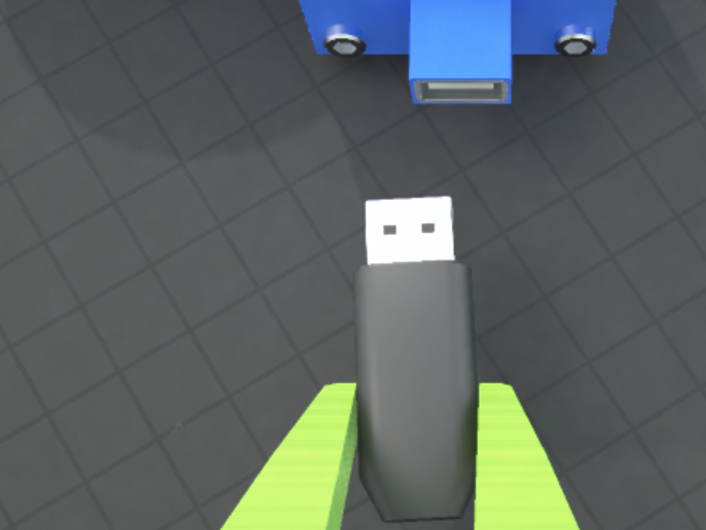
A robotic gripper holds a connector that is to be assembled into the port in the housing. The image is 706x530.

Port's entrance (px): (461, 91)
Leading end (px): (409, 204)
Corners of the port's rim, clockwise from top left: (418, 82), (502, 82), (502, 99), (421, 99)
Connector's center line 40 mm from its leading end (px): (421, 483)
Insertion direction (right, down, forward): [0.00, -0.98, 0.18]
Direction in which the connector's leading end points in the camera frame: [-0.06, -0.98, 0.18]
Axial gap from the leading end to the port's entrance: 19.0 mm
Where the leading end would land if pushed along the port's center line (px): (411, 81)

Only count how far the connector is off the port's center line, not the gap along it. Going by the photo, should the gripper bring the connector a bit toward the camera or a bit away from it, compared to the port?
A bit away from the camera, 2.6 mm.

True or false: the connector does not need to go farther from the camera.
False

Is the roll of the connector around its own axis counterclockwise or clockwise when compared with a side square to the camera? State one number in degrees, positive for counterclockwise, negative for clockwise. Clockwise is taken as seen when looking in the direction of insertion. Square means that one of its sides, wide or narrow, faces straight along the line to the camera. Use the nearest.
4.2
